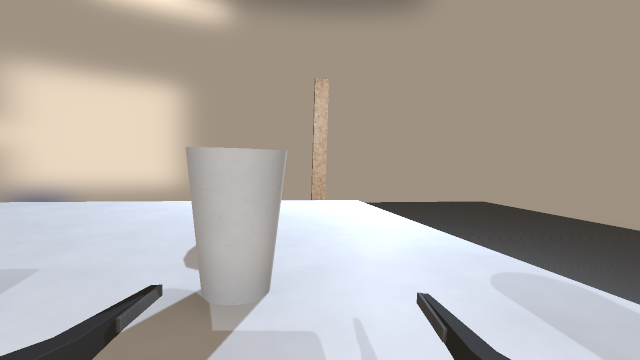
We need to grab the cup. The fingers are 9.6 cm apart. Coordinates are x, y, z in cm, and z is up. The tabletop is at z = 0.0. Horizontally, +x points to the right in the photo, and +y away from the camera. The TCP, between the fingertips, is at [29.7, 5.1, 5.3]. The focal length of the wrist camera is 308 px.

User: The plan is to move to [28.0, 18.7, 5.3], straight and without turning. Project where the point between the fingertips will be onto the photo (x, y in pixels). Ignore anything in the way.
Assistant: [284, 220]

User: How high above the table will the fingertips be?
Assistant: 5.3 cm

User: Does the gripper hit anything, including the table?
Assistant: Yes

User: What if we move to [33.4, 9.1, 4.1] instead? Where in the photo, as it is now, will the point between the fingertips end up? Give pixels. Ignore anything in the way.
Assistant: [369, 284]

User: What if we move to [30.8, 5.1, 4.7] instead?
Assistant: [319, 307]

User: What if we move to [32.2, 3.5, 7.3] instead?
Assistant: [365, 257]

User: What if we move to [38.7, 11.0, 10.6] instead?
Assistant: [464, 159]

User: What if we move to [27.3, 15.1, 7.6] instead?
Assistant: [269, 196]

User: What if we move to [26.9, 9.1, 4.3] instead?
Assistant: [241, 275]

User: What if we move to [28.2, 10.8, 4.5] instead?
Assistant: [272, 262]

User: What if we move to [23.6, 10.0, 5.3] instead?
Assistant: [185, 250]
